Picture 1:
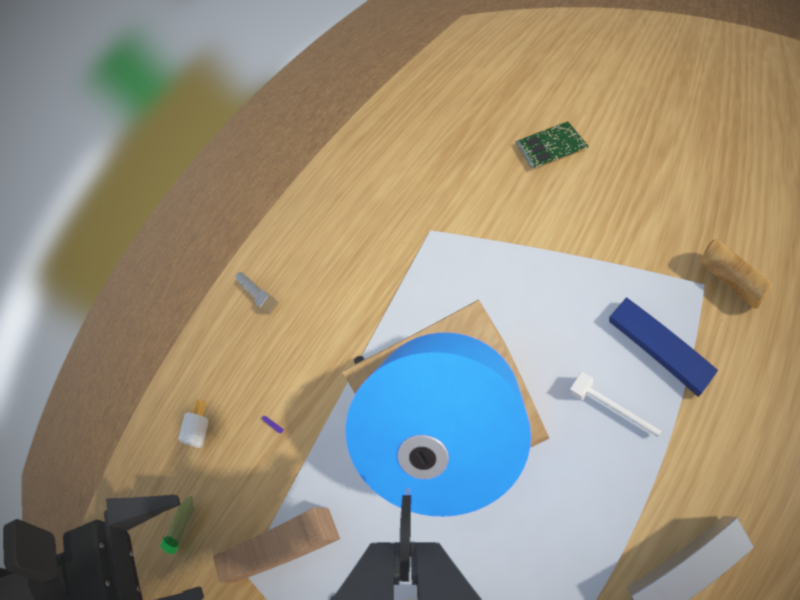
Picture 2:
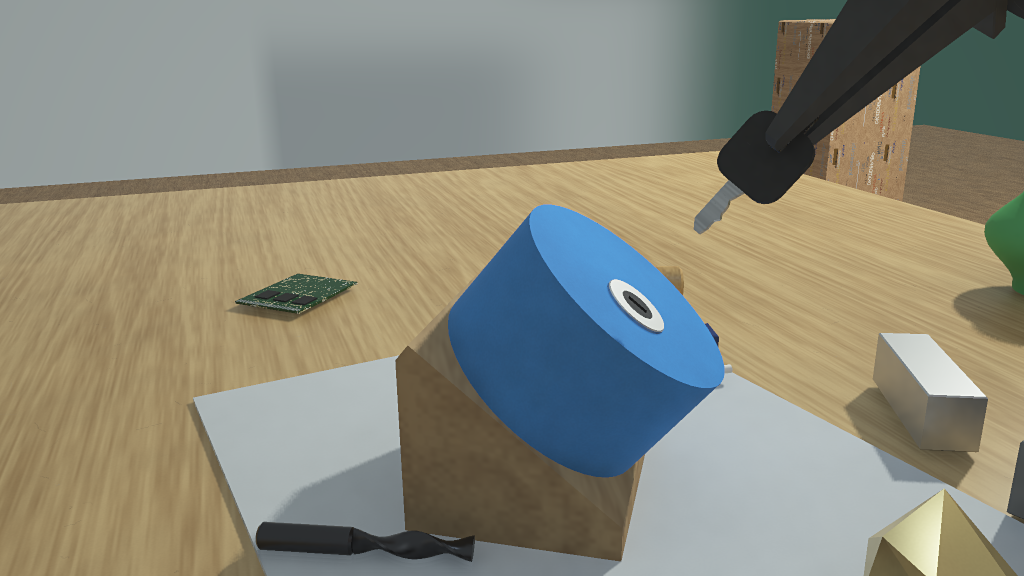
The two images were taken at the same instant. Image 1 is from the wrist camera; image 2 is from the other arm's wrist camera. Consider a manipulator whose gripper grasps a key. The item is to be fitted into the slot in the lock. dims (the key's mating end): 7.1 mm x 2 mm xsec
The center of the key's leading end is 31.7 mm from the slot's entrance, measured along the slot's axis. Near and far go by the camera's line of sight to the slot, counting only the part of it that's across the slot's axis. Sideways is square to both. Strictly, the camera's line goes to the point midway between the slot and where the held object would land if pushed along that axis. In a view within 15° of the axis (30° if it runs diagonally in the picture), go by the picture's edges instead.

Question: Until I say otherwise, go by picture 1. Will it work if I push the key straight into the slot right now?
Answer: No. Tilt the key's back end 7.7° to the left and 7.2° away from the viewer, pivoting on its tip. Turn it 29.1° anticlockwise, as seen from its back end. Shift the key 1.5 mm to the right and 1.9 mm away from the viewer. Then slide it straight in.
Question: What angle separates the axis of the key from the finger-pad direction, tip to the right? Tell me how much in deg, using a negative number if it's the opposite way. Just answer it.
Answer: 2.4
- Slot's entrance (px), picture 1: [422, 458]
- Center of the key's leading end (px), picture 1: [408, 491]
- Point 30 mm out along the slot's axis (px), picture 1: [411, 494]
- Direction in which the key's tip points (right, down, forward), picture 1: [0.04, -0.01, 1.00]
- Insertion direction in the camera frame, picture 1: [0.20, -0.10, 0.97]
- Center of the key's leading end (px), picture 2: [696, 232]
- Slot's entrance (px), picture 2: [637, 304]
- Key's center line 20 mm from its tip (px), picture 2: [740, 184]
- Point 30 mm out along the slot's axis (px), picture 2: [698, 240]
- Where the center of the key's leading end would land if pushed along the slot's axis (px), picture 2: [632, 299]
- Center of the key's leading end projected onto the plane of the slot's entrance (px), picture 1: [420, 454]
